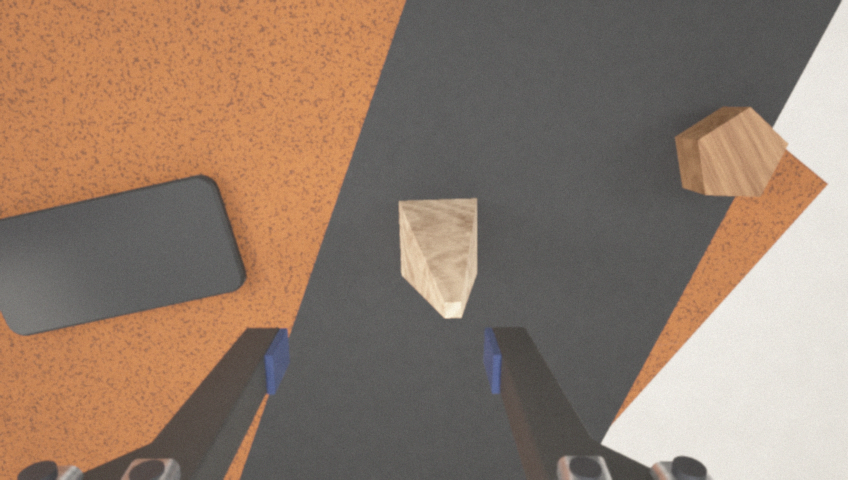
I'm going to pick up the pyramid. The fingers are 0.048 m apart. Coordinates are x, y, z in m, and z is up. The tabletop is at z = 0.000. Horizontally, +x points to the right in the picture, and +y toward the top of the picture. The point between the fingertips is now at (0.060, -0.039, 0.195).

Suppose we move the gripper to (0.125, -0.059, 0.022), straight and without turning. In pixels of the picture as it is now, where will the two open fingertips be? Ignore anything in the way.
(472, 239) and (554, 239)

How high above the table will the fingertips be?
0.022 m

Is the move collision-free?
No
